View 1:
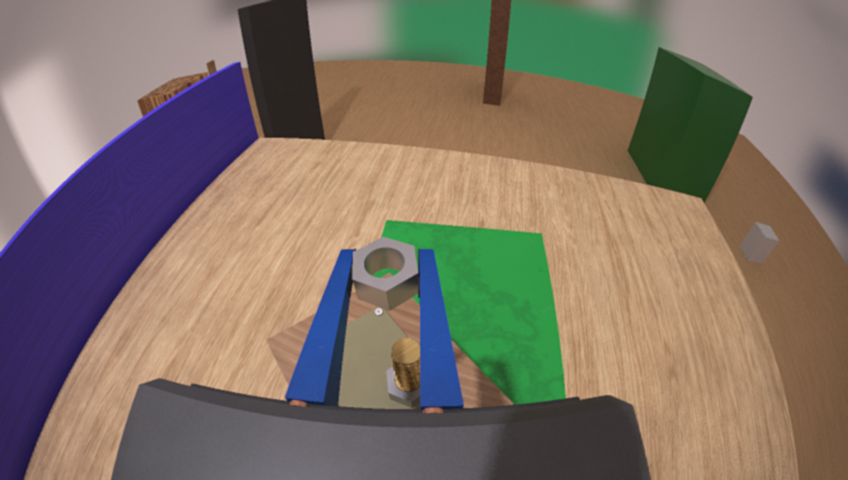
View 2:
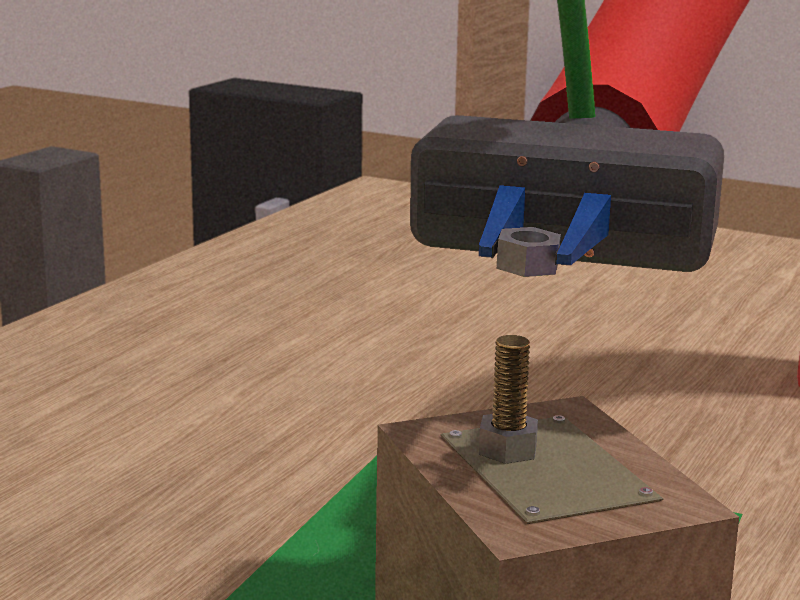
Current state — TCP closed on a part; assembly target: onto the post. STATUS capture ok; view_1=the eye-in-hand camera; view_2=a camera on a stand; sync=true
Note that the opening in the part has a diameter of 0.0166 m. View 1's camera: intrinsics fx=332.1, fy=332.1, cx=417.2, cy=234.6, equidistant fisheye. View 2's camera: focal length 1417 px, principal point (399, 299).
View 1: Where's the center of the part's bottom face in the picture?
(387, 283)

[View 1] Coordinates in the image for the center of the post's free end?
(406, 350)

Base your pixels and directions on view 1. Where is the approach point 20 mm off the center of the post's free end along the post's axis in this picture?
(405, 331)

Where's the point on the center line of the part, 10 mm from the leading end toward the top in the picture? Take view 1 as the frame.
(385, 267)

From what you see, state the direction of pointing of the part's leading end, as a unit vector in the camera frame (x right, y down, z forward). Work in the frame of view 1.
[0.04, 0.73, 0.69]

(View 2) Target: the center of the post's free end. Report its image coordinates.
(512, 340)

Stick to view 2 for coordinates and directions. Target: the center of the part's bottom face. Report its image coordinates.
(527, 266)

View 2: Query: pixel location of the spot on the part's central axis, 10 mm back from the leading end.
(529, 244)

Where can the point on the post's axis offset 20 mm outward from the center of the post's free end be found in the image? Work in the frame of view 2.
(514, 298)

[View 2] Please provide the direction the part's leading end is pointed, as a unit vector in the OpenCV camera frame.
[-0.05, 0.94, 0.34]

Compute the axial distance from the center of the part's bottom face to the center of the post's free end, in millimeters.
39.6 mm

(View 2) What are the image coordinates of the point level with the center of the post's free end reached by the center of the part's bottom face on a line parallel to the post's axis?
(523, 351)

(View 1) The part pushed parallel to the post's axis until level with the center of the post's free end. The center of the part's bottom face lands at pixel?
(393, 328)

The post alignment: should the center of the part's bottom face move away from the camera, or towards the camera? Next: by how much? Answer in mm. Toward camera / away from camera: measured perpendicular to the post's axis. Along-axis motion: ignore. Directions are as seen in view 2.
away, 14.0 mm

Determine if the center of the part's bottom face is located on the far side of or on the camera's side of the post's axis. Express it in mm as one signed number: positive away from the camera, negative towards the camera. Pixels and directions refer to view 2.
-14.0

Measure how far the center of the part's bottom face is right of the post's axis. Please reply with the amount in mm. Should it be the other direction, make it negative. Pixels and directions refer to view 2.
4.8

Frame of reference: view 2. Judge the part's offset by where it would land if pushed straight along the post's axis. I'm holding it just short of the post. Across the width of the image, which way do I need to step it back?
To the left.

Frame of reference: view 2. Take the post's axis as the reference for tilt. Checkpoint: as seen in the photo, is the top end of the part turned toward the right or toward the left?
right

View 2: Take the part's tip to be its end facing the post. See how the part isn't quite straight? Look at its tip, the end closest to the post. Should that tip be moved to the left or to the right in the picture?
Right
